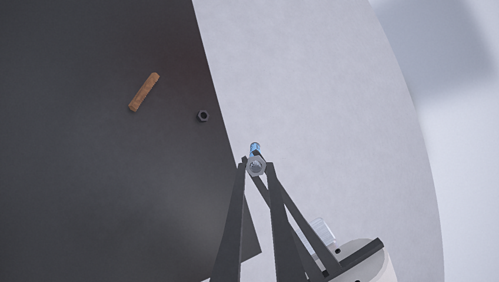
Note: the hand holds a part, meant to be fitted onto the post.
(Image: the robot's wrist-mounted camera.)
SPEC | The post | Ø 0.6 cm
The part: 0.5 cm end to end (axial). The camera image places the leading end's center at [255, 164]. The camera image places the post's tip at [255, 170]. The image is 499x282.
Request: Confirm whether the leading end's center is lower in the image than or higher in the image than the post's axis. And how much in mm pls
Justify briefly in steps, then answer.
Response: Leading end at [255, 164], post at [255, 170]
Gap along the axis ≈ 0.2 mm
Pushed straight on, it lands at [255, 164]
Its miss has a component of 5.5 px toward the top of the picture
Scale that way ≈ 1.83 px/mm
Offset = 5.5 / 1.83 = 3.0 mm
Answer: higher, 3.0 mm

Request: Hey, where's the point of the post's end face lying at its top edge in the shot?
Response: [255, 164]

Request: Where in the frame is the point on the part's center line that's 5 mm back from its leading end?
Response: [255, 166]

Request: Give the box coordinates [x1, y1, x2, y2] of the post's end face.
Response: [250, 164, 261, 175]

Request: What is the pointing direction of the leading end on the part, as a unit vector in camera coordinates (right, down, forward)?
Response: [0.01, -0.13, 0.99]
